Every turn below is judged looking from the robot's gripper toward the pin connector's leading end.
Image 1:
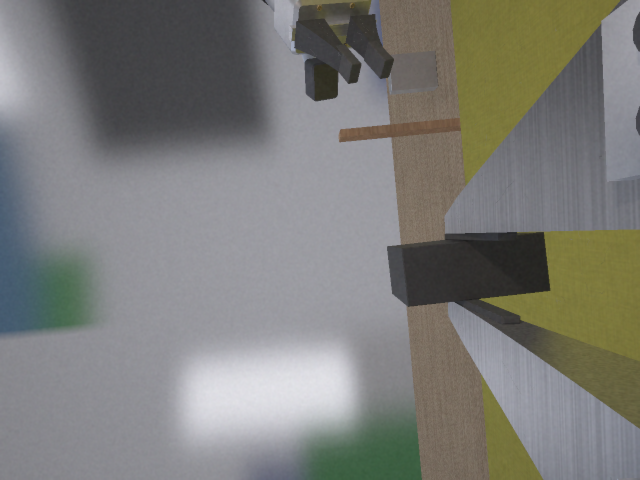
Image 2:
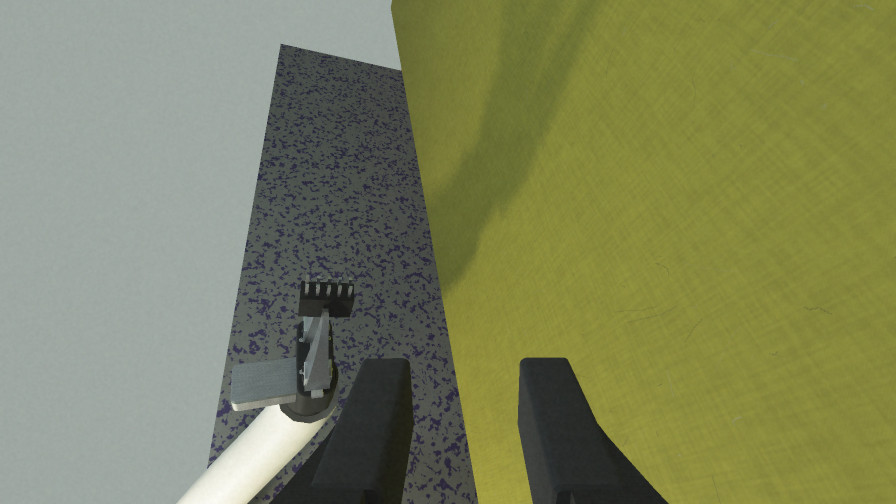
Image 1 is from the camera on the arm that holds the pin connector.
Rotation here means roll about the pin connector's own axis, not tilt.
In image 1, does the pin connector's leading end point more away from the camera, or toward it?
away
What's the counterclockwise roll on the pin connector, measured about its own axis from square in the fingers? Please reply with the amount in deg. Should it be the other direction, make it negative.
4
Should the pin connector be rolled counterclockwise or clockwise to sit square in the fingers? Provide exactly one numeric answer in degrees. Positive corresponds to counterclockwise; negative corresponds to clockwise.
-4
